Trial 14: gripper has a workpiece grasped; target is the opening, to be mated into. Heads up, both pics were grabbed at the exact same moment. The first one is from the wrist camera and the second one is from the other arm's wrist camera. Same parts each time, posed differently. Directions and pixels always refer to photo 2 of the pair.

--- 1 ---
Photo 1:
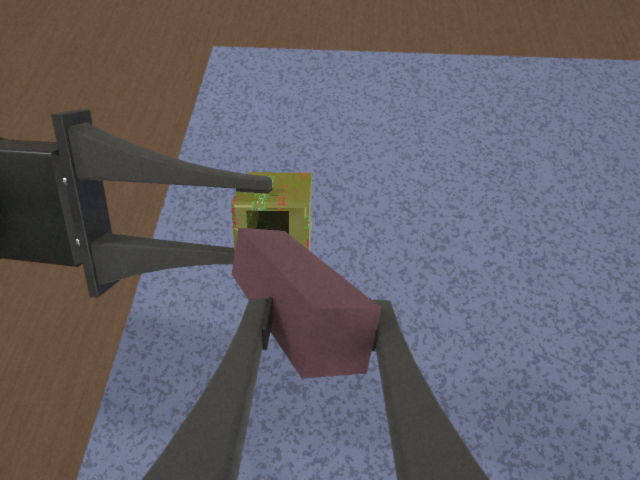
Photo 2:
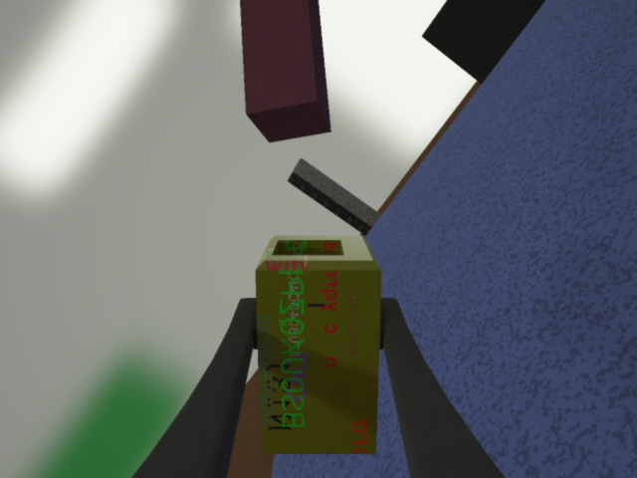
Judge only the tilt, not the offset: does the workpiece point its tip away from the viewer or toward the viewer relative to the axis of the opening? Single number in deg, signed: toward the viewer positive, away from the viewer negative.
+24.5
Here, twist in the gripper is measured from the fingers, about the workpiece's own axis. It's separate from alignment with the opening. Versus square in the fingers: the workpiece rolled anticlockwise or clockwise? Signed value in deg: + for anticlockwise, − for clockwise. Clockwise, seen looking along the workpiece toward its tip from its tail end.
-10.4
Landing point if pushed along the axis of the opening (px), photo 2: [292, 247]
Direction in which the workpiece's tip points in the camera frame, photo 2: [0.08, 0.97, -0.21]
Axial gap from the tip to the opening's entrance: 35.0 mm

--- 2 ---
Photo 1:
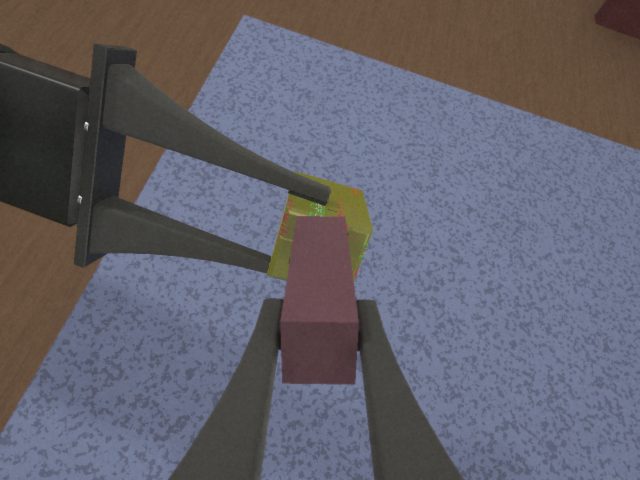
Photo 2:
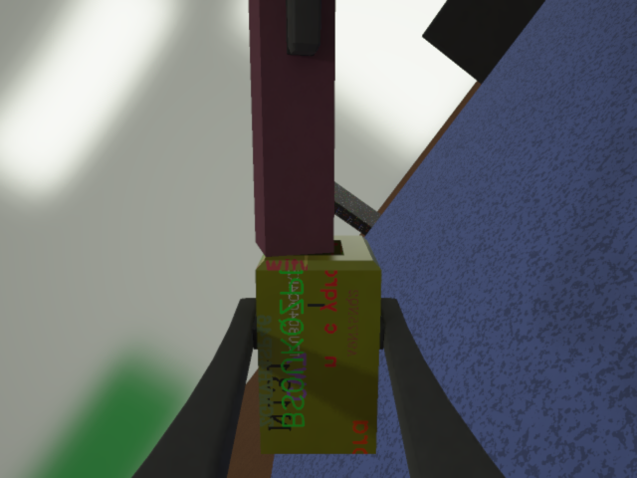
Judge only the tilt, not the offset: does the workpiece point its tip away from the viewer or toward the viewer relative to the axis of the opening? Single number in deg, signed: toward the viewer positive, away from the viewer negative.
0.0
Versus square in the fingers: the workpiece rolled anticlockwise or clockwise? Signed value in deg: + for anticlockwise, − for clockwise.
0.0
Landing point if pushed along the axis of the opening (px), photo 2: [292, 247]
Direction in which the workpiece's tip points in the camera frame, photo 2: [0.00, 0.98, 0.21]
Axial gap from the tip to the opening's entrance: 0.2 mm

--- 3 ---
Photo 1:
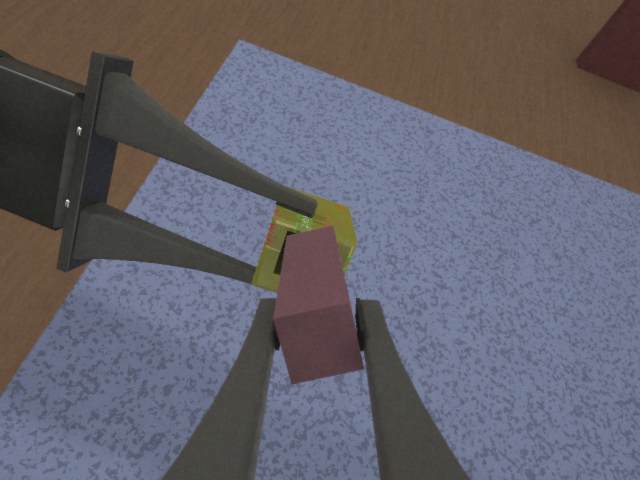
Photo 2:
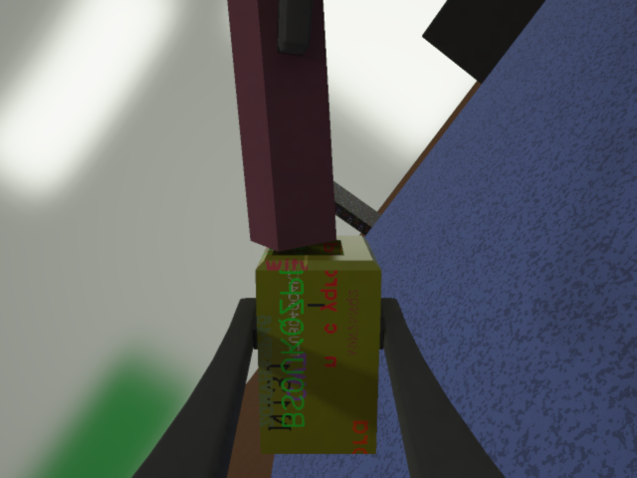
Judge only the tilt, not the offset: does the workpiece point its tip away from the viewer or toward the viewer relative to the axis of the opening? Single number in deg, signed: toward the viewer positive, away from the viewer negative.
-0.1
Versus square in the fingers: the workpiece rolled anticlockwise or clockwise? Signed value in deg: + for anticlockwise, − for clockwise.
+13.4
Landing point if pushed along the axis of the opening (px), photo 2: [292, 244]
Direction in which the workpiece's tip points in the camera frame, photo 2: [0.06, 0.97, 0.21]
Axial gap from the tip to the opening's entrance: 1.3 mm

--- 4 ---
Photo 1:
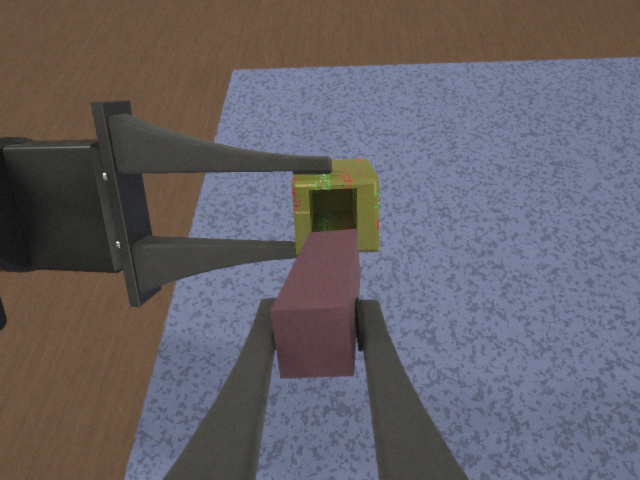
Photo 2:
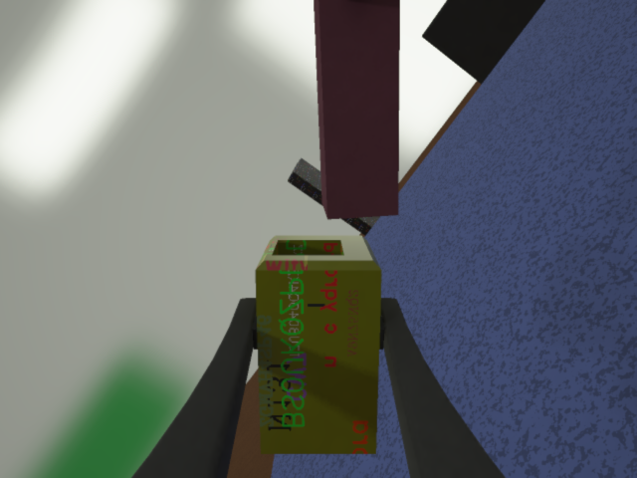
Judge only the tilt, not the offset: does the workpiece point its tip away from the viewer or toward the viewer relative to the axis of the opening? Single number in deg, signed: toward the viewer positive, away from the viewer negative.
-5.5
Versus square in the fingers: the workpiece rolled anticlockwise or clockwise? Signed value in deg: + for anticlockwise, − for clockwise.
+6.9
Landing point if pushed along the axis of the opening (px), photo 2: [357, 247]
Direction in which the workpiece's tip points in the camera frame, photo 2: [0.04, 0.95, 0.30]
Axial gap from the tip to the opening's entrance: 11.3 mm

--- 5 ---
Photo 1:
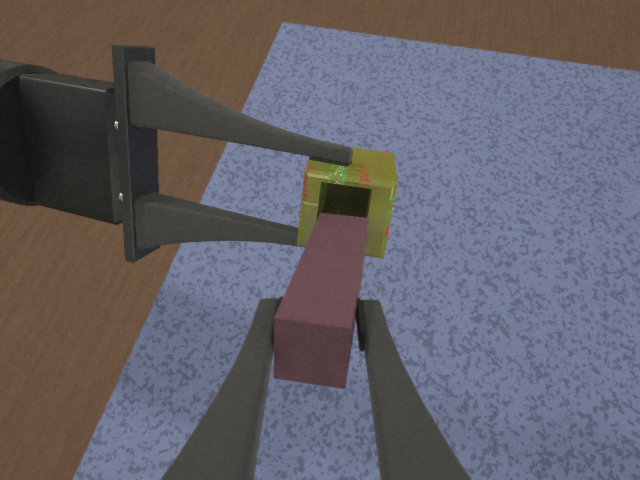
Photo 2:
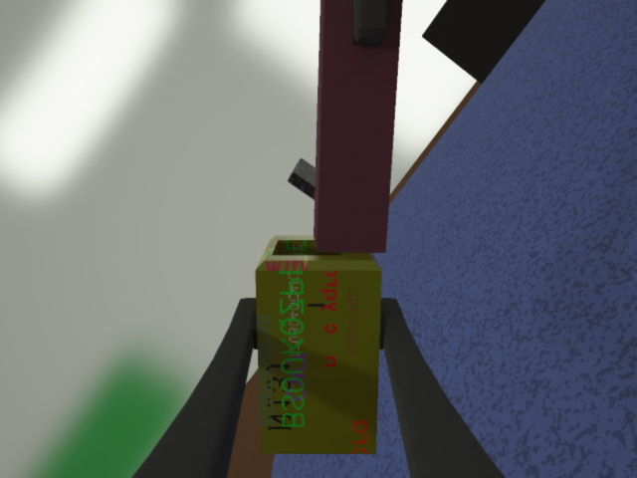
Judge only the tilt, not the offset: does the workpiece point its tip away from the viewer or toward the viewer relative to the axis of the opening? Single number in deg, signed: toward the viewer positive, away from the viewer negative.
-1.7
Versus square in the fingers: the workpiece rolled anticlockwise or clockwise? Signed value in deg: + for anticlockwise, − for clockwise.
-2.3
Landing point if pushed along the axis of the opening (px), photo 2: [347, 246]
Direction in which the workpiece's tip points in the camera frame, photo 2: [-0.03, 0.97, 0.24]
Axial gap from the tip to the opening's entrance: 0.7 mm

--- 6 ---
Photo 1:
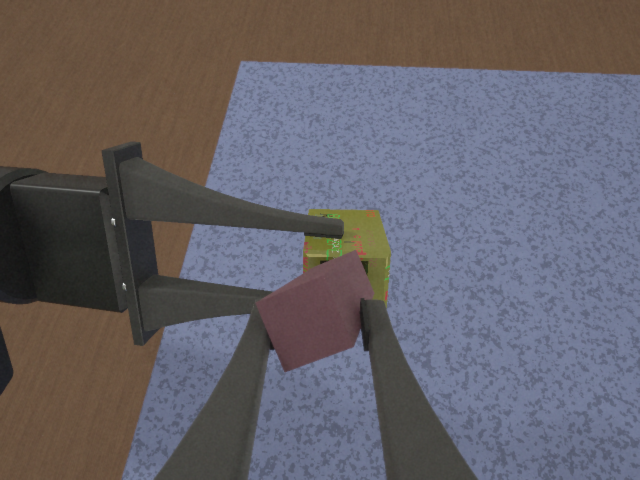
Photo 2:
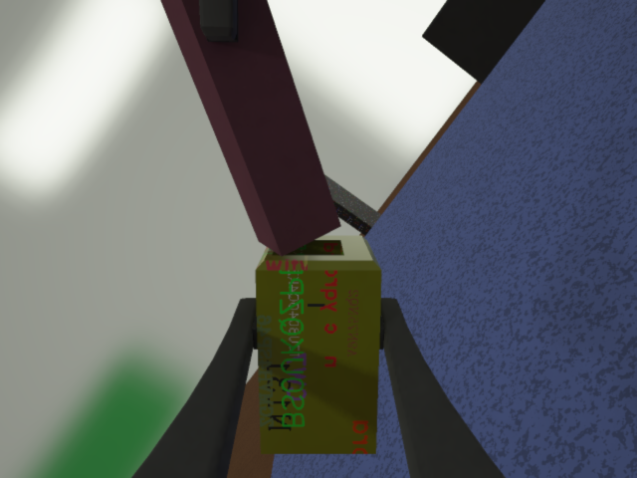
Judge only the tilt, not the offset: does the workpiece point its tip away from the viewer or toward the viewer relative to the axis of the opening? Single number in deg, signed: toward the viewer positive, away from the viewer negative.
-9.6
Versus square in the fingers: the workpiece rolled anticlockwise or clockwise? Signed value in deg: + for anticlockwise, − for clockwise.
+24.1
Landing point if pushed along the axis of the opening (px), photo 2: [298, 247]
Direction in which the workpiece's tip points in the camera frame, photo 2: [0.31, 0.88, 0.36]
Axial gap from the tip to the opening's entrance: 3.9 mm
